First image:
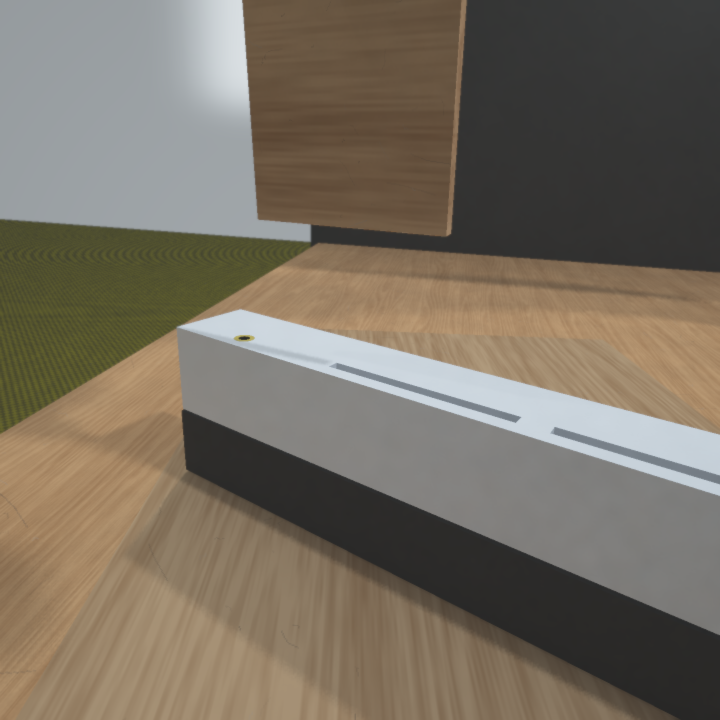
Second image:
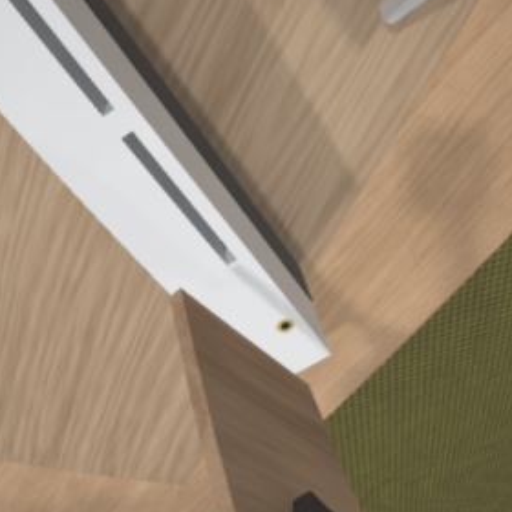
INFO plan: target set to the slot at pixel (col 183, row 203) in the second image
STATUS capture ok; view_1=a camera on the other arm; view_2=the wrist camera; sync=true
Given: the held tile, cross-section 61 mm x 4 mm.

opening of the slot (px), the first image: (416, 389)
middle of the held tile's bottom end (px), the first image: (347, 226)
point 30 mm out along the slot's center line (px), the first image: (425, 289)
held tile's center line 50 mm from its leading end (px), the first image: (346, 27)
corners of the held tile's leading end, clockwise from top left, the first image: (257, 219), (265, 218), (450, 234), (446, 236)
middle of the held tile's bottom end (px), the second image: (246, 344)
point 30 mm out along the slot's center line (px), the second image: (190, 258)
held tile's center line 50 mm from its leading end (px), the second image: (292, 484)
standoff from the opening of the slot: 44 mm
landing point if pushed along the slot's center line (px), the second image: (225, 256)
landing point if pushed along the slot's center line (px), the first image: (342, 367)

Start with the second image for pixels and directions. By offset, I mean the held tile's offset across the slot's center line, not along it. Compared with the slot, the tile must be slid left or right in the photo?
Left

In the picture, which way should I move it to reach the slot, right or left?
left

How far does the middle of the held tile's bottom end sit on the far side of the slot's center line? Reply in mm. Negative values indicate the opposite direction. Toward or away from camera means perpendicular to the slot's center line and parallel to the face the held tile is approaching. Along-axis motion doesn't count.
+25

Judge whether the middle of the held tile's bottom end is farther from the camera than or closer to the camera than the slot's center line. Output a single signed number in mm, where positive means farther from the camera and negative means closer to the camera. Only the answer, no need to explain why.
+25

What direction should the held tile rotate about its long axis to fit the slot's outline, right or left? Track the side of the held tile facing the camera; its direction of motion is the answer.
right

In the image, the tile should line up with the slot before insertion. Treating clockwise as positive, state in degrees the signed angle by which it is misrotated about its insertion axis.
-8°

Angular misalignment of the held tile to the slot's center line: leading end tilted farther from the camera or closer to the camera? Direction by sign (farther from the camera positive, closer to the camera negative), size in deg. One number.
+1

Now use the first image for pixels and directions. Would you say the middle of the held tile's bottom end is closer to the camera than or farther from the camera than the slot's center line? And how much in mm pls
farther, 14 mm

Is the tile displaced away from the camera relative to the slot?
Yes

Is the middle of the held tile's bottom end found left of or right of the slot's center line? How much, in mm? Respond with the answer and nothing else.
left, 23 mm

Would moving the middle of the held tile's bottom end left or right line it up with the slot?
right
